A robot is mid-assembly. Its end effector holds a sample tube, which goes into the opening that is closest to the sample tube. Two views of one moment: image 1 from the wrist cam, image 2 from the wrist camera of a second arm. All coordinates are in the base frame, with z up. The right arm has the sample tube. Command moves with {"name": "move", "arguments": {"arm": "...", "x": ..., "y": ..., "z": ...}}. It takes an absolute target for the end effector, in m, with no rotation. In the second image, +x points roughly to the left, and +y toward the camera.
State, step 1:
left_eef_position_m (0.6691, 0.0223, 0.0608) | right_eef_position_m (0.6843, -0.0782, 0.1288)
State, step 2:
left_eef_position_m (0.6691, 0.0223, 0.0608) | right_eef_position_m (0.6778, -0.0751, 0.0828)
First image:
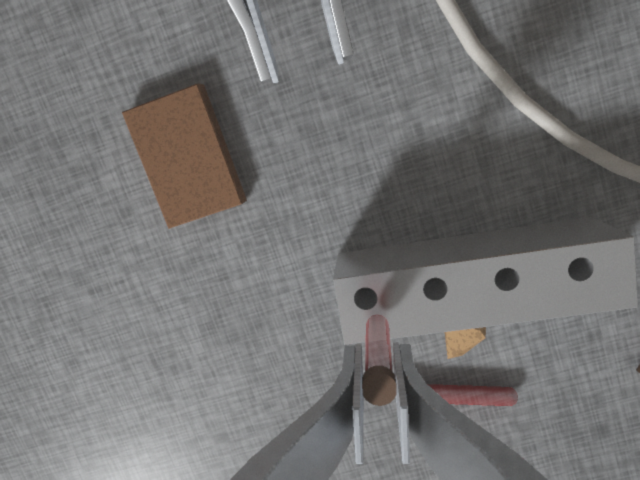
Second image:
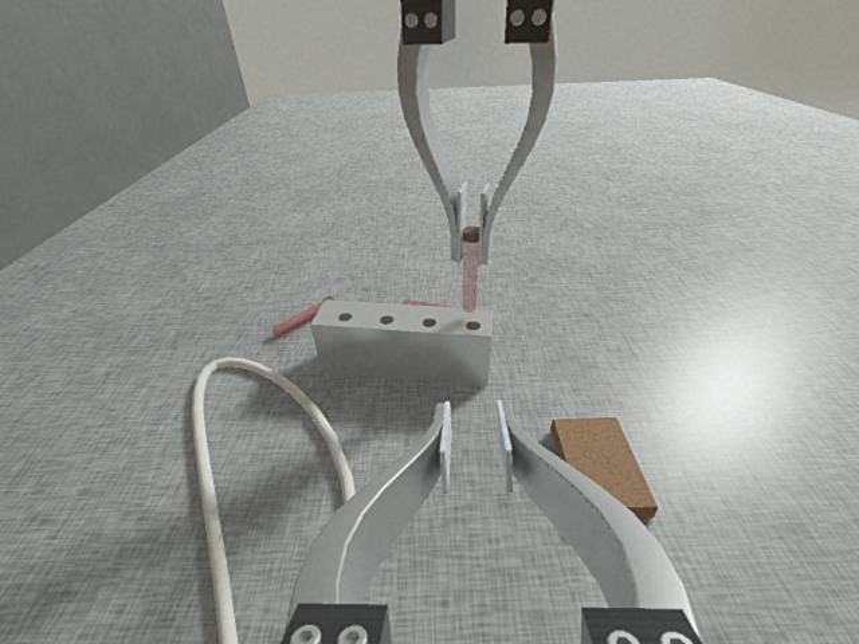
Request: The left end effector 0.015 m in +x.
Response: {"name": "move", "arguments": {"arm": "left", "x": 0.6841, "y": 0.0223, "z": 0.0608}}
